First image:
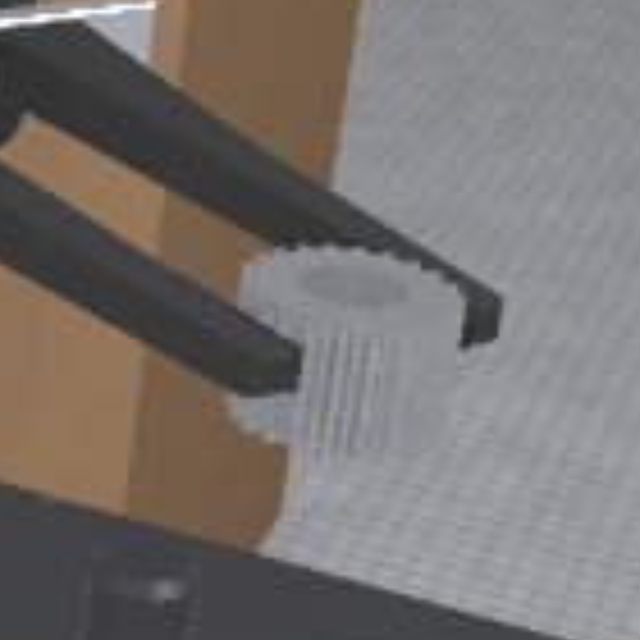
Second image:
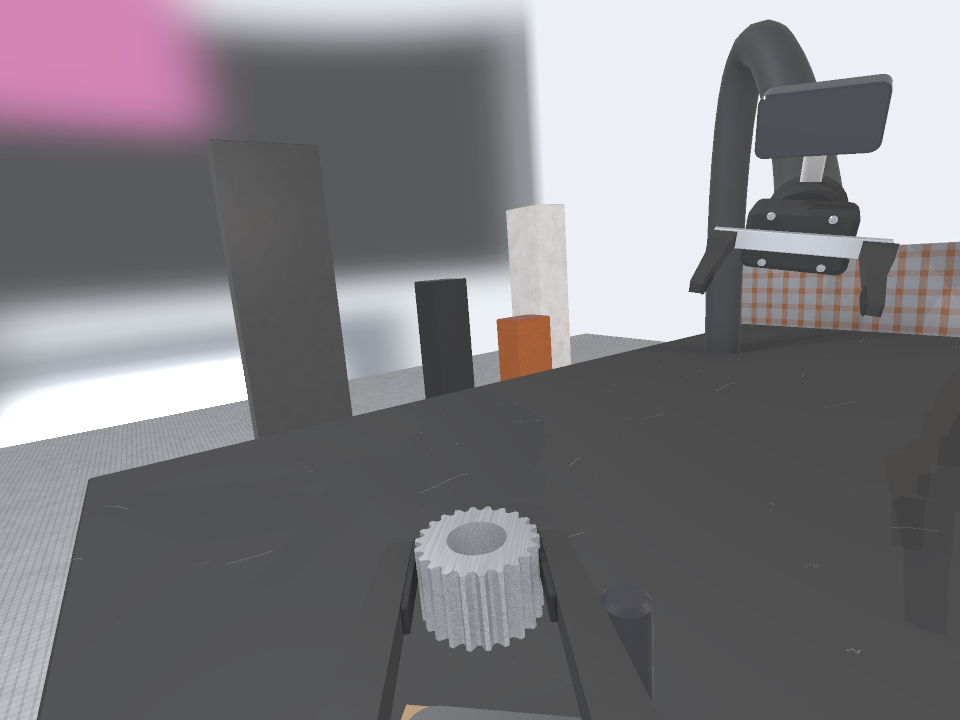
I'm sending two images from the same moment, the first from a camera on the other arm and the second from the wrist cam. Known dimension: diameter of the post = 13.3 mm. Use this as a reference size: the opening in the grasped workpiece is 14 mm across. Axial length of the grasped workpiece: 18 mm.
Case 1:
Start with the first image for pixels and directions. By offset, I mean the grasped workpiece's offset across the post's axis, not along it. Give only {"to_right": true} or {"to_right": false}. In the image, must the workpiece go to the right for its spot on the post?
{"to_right": false}

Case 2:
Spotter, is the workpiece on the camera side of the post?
No

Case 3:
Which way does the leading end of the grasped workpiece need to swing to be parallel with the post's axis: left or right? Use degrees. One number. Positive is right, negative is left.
-1
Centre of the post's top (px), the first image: [146, 560]
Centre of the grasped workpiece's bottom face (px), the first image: [333, 413]
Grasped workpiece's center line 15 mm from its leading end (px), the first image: [349, 306]
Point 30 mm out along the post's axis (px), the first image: [176, 332]
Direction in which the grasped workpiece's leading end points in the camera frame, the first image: [-0.10, 0.92, 0.37]
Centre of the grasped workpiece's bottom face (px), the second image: [482, 605]
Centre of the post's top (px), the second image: [625, 595]
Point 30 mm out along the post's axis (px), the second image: [623, 487]
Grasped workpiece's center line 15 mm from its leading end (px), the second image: [477, 548]
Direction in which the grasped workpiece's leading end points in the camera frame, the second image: [0.08, 0.97, 0.21]
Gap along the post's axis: 8 mm
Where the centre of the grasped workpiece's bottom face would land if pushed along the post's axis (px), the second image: [485, 632]
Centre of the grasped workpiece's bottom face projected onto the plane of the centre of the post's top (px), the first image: [325, 465]
